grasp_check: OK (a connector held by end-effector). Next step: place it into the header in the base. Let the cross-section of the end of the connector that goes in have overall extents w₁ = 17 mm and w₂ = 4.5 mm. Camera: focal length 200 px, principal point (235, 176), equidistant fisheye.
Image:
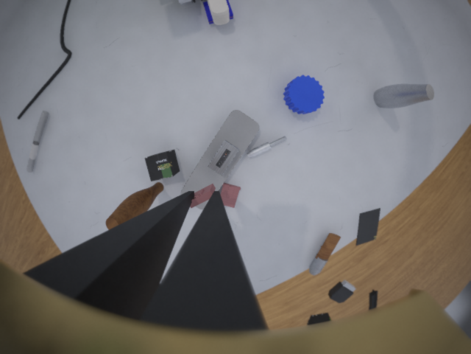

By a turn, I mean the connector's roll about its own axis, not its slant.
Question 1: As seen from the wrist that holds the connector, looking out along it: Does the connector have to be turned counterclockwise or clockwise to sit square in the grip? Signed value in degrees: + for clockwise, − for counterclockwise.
27.7

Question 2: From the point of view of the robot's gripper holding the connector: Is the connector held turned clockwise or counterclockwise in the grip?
Counterclockwise

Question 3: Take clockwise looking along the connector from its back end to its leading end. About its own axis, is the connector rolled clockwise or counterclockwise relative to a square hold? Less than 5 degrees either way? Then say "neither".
Counterclockwise

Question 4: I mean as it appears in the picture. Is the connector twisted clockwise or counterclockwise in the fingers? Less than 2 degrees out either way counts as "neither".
Counterclockwise
